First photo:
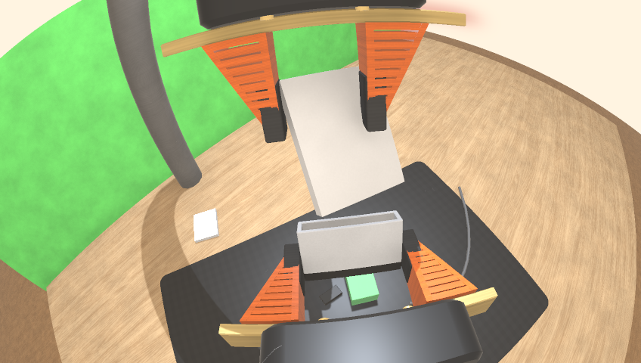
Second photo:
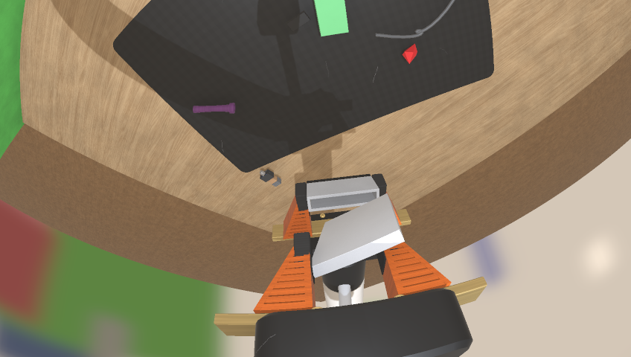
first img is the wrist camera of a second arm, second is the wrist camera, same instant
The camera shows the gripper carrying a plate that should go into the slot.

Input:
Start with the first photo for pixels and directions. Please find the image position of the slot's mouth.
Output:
[349, 221]
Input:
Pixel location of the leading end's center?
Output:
[363, 197]
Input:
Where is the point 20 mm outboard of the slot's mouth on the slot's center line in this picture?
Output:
[346, 185]
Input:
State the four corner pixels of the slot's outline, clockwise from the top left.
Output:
[302, 223], [393, 212], [397, 218], [301, 230]
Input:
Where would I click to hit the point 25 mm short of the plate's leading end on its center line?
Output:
[349, 149]
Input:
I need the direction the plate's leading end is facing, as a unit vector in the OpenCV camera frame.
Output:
[0.29, 0.95, 0.13]
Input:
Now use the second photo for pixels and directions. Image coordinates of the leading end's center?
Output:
[357, 212]
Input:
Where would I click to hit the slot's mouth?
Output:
[344, 200]
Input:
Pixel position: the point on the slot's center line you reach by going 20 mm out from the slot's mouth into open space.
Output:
[348, 213]
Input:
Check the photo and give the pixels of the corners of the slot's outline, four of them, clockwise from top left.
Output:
[310, 199], [376, 191], [376, 201], [311, 209]
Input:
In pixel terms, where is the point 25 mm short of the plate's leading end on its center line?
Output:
[357, 225]
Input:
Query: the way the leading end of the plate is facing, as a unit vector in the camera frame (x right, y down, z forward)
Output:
[0.17, -0.21, 0.96]
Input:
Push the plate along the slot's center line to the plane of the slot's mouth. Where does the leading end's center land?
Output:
[354, 203]
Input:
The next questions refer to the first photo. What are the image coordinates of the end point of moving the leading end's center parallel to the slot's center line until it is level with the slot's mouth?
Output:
[364, 222]
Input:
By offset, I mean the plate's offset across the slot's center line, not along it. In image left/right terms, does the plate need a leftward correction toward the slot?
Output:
Yes
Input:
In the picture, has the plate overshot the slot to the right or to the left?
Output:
It has overshot to the right.
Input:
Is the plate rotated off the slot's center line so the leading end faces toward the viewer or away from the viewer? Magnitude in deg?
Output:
9.2° toward
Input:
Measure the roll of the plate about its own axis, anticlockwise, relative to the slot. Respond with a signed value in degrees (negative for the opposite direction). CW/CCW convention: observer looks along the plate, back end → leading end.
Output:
23.4
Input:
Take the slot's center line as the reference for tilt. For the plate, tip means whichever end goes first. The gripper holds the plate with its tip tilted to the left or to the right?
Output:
The tip is tilted to the right.
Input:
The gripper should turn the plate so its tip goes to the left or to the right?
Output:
So the tip goes to the left.
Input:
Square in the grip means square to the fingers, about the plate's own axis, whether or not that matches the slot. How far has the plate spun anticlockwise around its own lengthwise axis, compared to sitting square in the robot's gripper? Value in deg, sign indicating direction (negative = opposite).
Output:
22.4
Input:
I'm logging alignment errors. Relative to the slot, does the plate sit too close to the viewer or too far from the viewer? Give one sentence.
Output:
It sits too close to the viewer.
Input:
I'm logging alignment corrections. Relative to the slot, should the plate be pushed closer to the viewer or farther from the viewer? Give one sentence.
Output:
It should be pushed farther from the viewer.
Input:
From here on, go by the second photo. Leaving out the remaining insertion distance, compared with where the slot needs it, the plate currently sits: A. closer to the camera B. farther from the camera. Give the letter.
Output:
B
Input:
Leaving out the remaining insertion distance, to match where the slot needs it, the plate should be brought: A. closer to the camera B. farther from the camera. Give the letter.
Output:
A
